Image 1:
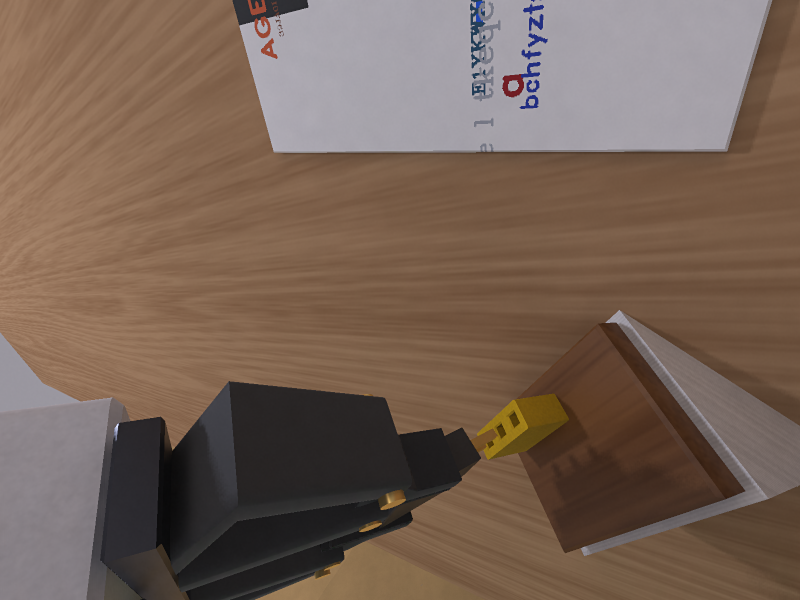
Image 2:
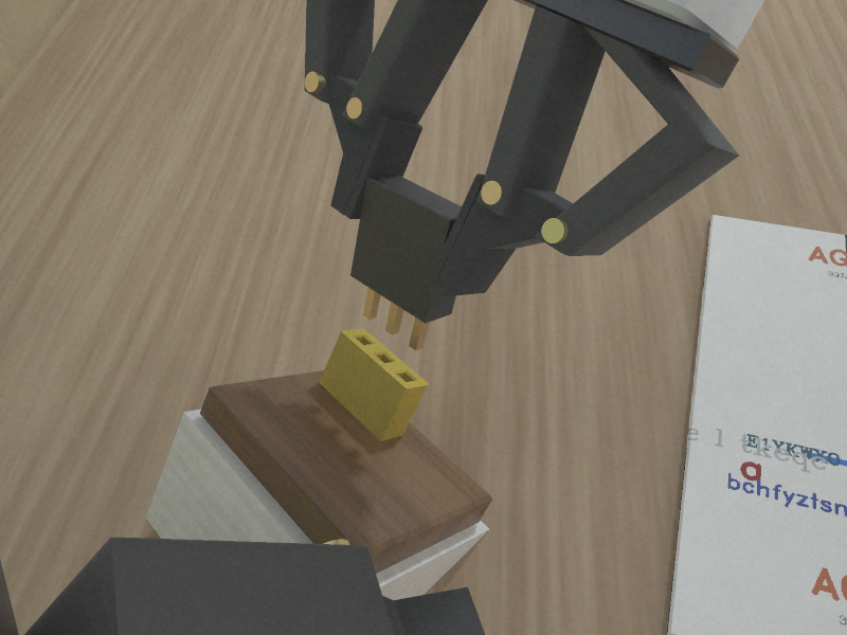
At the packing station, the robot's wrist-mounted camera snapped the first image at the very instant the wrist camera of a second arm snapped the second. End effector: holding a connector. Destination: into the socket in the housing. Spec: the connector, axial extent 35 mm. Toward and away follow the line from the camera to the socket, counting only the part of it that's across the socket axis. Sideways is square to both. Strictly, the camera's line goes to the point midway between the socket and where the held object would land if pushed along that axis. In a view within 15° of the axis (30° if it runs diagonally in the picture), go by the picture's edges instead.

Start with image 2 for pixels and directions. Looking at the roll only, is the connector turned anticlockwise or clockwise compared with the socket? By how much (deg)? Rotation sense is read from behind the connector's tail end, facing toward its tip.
1 deg anticlockwise

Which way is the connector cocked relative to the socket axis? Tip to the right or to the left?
Right

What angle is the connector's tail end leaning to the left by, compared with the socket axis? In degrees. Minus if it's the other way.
11

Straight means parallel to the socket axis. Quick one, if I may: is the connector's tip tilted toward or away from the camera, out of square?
Away

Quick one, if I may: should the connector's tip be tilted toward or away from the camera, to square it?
Toward

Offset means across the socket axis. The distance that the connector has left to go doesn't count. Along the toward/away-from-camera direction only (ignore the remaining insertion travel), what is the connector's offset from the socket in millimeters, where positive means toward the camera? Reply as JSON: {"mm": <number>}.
{"mm": 3.1}

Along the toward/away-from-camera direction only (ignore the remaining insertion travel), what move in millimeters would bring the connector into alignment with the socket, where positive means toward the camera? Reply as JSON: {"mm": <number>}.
{"mm": -3.1}

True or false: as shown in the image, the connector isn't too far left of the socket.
False

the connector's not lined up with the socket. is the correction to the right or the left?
to the right
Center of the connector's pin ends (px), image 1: [483, 444]
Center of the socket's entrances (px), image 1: [500, 431]
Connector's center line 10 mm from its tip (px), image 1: [456, 458]
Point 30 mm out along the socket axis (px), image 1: [414, 447]
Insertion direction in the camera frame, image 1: [0.91, -0.02, 0.42]
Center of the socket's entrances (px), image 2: [384, 357]
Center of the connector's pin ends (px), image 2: [392, 331]
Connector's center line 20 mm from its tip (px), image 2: [407, 256]
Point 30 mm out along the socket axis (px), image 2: [433, 252]
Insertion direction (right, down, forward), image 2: [-0.41, 0.84, 0.36]
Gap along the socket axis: 8.5 mm
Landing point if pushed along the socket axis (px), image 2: [378, 360]
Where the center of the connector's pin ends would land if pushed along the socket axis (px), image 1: [506, 439]

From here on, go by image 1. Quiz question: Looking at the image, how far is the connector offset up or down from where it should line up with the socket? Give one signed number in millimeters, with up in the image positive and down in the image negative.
-2.7 mm

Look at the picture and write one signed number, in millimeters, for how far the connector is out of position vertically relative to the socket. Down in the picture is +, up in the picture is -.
+2.7 mm
